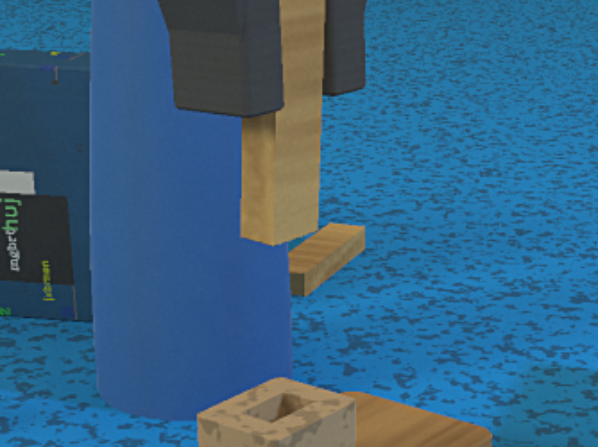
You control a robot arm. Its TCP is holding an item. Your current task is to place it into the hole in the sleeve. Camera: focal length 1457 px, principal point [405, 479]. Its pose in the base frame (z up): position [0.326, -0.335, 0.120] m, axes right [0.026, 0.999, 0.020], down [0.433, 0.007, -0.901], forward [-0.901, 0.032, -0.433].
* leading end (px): [279, 234]
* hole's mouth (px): [277, 407]
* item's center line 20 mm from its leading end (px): [282, 102]
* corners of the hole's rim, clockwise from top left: [239, 413], [283, 392], [315, 401], [271, 423]
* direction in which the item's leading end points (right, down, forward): [-0.06, 0.89, 0.45]

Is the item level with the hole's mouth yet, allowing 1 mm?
no
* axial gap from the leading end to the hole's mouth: 28.0 mm
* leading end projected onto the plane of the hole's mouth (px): [282, 404]
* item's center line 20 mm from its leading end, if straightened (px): [277, 101]

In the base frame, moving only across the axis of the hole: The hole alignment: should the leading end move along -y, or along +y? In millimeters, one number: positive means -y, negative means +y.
0.7

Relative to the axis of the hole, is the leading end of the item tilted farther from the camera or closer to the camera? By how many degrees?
1.2° farther

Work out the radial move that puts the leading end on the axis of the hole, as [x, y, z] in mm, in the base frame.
[1.3, -0.7, 0.0]

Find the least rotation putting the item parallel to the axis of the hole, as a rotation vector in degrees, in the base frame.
[2, -1, 0]

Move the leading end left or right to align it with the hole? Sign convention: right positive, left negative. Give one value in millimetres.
-0.8

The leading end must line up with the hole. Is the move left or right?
left

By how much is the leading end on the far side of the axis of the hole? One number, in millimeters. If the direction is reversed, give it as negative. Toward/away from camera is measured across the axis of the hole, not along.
1.3

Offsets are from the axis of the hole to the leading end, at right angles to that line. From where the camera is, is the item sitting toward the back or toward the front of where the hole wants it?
back

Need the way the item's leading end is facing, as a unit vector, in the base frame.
[-0.02, -0.04, -1.00]
